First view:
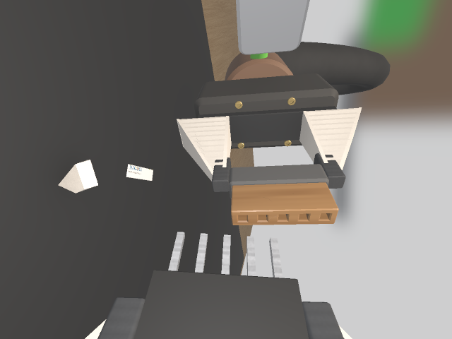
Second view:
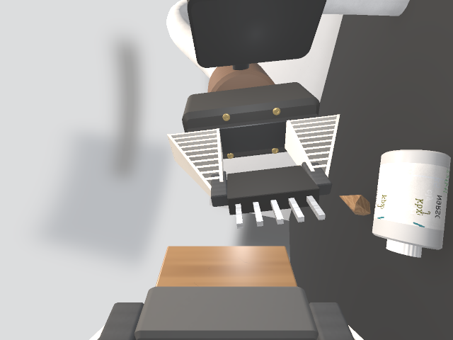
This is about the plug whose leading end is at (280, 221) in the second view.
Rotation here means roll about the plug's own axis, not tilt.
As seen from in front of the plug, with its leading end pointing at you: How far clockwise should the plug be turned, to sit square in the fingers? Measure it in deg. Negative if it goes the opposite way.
1
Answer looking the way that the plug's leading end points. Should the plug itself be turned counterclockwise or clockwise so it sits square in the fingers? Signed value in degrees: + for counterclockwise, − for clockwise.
1
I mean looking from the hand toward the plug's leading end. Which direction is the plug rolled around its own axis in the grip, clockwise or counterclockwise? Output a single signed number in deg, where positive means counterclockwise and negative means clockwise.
-1
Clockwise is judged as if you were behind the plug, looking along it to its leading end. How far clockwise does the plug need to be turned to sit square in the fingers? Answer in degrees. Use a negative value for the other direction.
-1
